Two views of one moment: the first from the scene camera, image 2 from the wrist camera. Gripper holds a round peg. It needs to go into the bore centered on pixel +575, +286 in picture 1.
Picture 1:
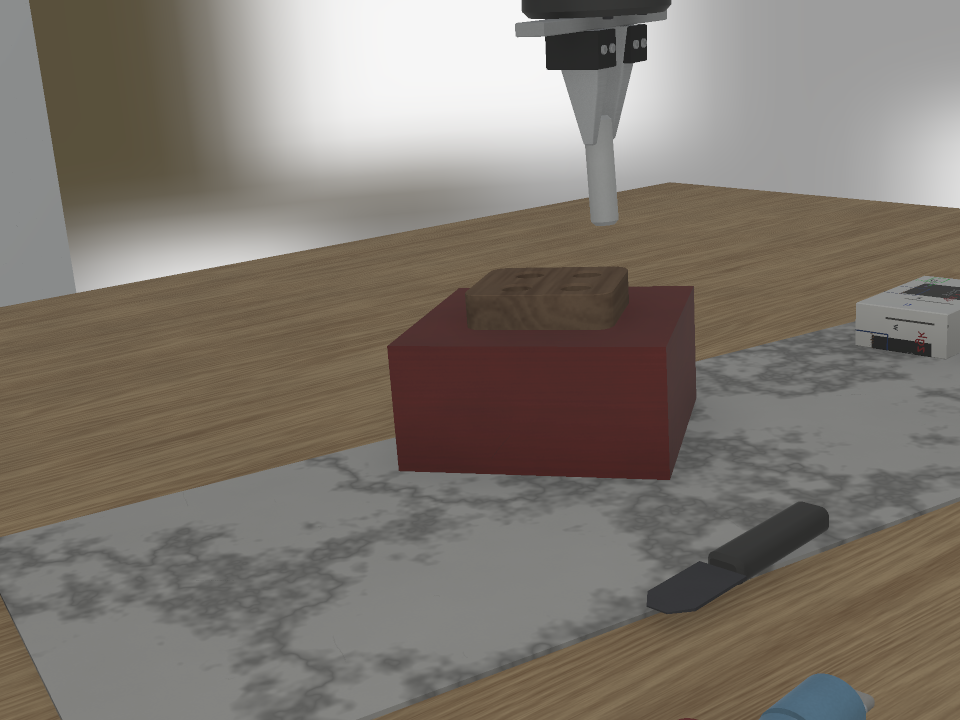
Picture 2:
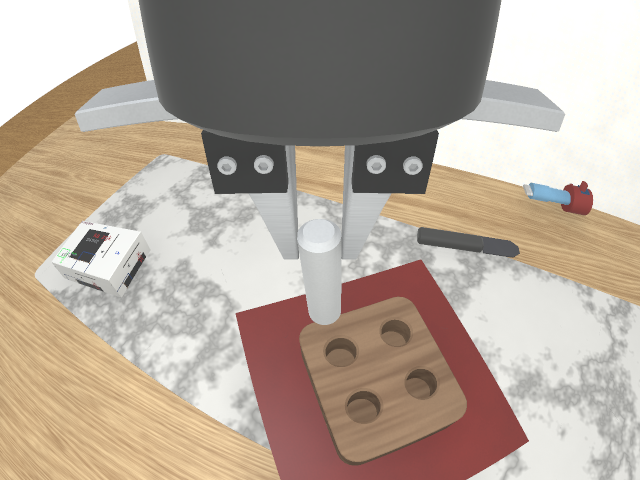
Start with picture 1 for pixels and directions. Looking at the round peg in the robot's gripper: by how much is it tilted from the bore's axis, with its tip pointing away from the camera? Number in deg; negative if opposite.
-3
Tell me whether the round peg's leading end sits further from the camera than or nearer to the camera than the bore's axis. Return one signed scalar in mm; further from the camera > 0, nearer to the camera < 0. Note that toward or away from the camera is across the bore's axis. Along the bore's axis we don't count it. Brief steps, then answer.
Picture 1: tip at (605, 224), bore at (575, 286)
Picture 2: tip at (324, 312), bore at (396, 331)
Let g be the gap along the axis, d the offset away from picture 1's camera, and s the offset to the right in picture 1
s ≈ 15.2 mm
In picture 1 it looks 29.5 mm out along the axis: 0.98 g + 0.22 d = 29.5
In picture 2 it looks -2.5 mm out along the axis: 0.49 g - 0.7 d + 0.52 s = -2.5
Solving: g = 23.1 mm, d = 31.1 mm
So: 31.1
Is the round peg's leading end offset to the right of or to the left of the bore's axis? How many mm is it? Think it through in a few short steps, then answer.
Tip at (605, 224), bore at (575, 286)
Gap along the axis ≈ 23.4 mm
Pushed straight in, it lands at (607, 271)
Its miss has a component of 31.9 px to the right
Scale that way ≈ 2.09 px/mm
Offset = 31.9 / 2.09 = 15.3 mm
So: Right, 15.3 mm
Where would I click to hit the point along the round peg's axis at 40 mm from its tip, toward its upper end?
(598, 141)
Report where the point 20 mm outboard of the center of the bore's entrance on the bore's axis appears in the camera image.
(573, 244)
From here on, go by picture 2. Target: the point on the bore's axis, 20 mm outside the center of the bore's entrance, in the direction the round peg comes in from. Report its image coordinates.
(403, 310)
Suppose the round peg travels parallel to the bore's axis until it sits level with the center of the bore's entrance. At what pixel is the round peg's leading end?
(325, 337)
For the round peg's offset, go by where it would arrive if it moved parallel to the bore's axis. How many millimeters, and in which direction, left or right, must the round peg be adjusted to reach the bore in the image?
33.2 mm, right
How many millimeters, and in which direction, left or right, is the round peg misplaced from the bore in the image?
33.2 mm, left
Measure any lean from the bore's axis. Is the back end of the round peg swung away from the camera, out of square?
No
